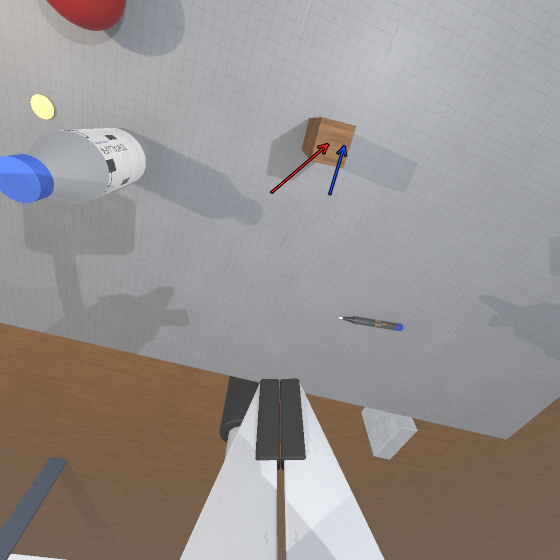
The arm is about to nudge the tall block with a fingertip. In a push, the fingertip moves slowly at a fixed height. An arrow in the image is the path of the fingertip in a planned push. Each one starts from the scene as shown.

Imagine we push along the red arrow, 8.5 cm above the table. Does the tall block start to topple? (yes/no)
yes

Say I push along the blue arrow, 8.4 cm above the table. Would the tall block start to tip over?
Yes
